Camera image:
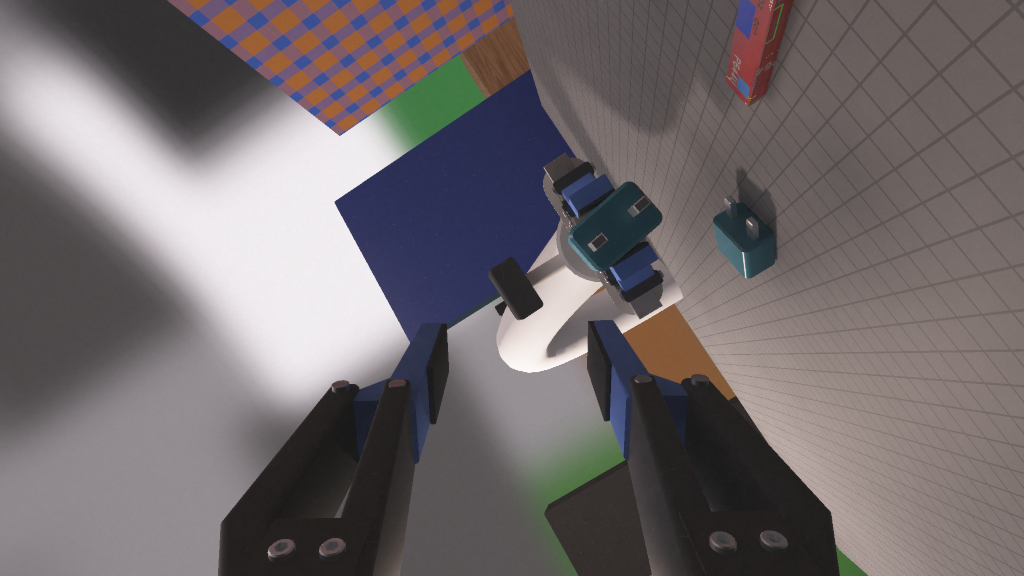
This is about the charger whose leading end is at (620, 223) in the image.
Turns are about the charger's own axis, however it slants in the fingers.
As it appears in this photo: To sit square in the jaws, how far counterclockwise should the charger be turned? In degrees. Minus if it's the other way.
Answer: -9
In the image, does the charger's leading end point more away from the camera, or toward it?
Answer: Toward
